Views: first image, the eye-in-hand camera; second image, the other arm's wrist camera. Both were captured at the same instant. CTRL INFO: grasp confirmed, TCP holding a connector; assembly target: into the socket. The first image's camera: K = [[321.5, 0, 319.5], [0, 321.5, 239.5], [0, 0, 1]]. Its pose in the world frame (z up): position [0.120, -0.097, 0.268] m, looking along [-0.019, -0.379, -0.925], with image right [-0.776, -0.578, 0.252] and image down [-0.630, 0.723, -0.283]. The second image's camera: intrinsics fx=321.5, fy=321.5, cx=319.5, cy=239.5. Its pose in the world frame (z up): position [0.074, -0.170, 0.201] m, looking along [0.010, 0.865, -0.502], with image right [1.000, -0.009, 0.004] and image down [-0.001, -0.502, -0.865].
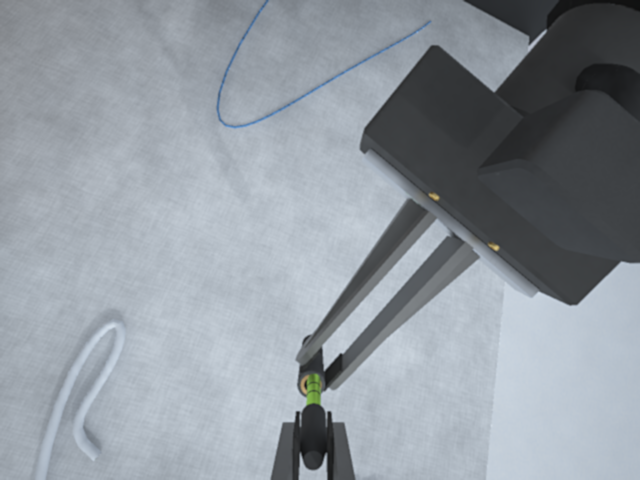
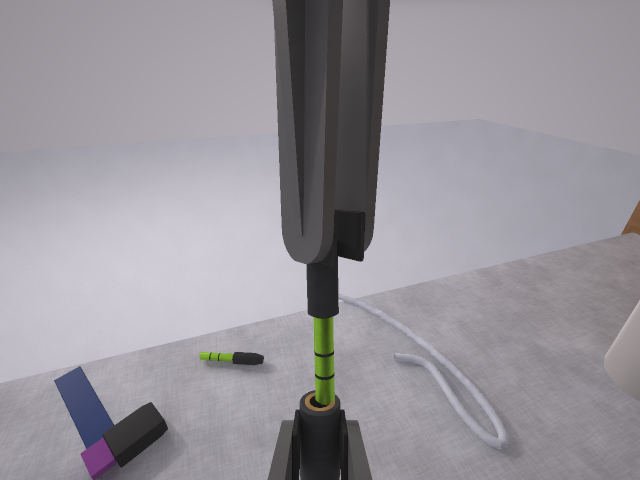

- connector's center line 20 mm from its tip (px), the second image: (323, 342)
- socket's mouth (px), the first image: (311, 385)
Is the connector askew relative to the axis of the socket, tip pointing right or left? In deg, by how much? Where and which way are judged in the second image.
right, 1 degree
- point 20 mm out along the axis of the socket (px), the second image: (320, 346)
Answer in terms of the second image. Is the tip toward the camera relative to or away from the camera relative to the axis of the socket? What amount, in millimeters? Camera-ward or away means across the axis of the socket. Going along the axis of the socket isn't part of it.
toward, 4.2 mm
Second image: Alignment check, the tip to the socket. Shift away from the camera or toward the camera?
away
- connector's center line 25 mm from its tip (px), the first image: (313, 408)
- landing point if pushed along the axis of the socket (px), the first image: (313, 376)
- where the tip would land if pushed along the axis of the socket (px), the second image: (325, 409)
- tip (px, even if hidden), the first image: (313, 379)
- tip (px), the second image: (325, 400)
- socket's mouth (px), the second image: (320, 401)
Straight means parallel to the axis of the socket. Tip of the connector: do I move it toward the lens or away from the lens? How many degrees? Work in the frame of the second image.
Away from the lens, 2°
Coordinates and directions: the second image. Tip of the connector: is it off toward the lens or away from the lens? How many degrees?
Toward the lens, 2°
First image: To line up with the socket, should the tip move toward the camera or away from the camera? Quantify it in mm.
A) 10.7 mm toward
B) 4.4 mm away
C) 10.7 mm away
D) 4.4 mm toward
B
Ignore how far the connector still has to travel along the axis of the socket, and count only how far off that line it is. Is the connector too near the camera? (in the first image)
Yes
